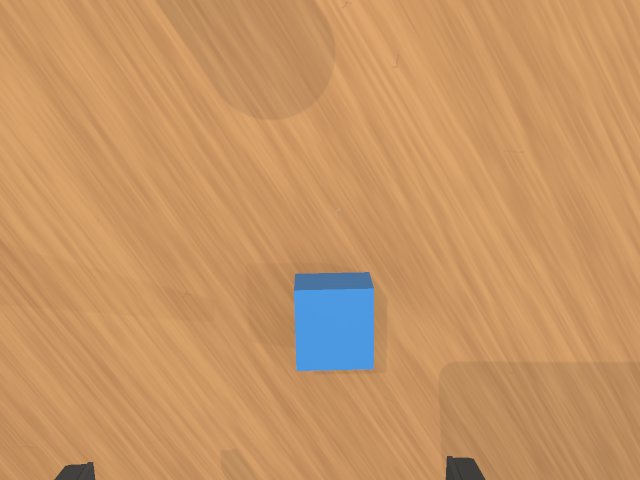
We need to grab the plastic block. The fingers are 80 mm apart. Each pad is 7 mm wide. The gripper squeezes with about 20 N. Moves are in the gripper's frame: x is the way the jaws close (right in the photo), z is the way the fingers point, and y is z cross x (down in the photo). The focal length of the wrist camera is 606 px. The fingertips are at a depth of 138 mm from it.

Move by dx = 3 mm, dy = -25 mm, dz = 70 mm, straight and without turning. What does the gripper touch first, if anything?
The table

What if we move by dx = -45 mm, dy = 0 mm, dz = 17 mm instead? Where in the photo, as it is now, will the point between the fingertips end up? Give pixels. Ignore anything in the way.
(98, 431)
